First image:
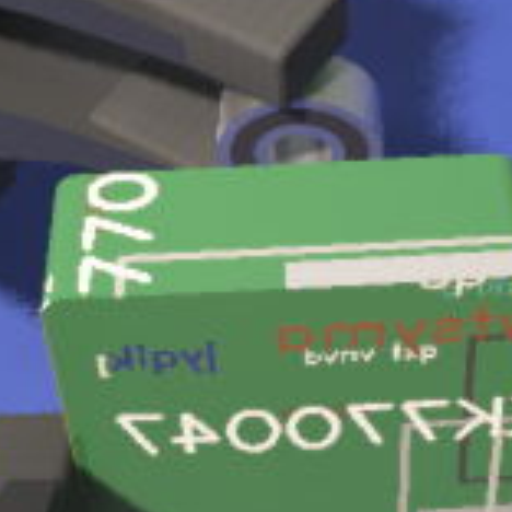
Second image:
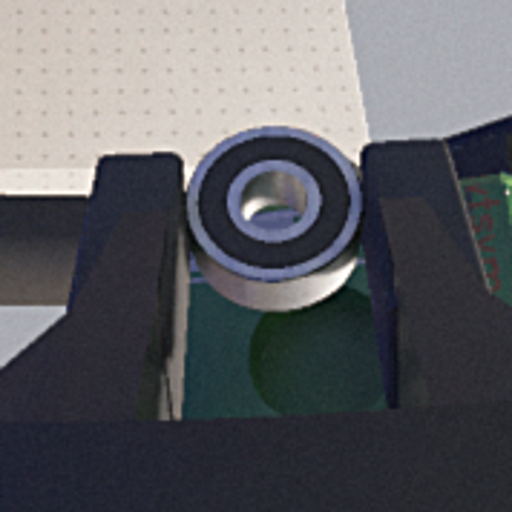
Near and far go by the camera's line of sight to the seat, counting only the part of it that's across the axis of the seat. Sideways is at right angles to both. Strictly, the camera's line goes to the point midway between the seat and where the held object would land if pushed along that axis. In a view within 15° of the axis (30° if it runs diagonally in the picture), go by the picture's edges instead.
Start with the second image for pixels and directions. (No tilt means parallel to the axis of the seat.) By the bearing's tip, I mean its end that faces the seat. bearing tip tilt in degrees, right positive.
-10.4

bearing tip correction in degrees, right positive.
10.4

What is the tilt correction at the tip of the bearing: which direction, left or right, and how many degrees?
Right, 10.4°

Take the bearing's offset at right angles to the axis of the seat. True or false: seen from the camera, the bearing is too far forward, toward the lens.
False
